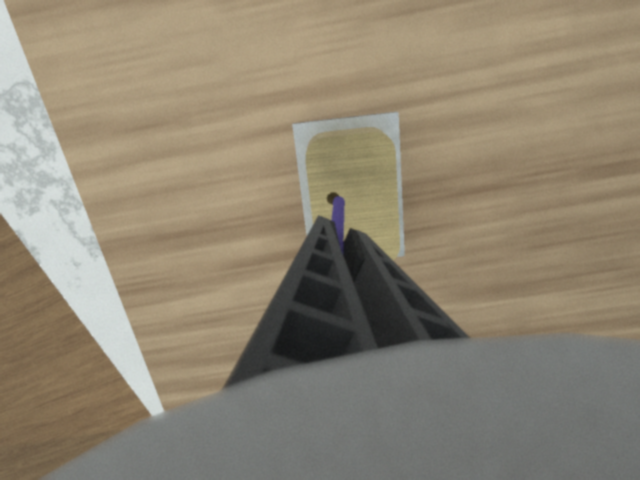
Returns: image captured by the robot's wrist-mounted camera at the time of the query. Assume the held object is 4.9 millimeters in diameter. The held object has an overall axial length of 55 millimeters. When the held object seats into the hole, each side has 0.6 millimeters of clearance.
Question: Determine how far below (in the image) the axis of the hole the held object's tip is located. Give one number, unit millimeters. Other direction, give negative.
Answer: -4.1

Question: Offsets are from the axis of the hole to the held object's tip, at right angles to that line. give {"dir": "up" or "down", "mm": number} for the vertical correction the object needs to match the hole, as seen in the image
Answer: {"dir": "down", "mm": 4.1}

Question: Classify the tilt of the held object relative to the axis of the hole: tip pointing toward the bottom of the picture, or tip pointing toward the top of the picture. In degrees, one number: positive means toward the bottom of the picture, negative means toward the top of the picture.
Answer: -1

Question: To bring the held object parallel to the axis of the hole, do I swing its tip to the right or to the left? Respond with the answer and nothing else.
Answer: left

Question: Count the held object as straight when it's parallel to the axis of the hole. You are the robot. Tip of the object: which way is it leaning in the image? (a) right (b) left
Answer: a

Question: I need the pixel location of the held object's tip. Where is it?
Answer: x=339, y=201

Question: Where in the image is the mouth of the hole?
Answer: x=333, y=198

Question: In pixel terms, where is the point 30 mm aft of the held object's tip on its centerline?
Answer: x=337, y=225

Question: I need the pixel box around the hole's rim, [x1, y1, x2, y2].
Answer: [326, 192, 339, 204]

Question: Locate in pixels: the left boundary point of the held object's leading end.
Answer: x=333, y=201

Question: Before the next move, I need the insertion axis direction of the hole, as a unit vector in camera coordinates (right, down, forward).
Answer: [0.00, -0.36, 0.93]

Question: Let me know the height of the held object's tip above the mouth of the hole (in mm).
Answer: 19.9 mm

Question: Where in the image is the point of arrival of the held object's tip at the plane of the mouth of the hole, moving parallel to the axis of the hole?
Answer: x=337, y=190
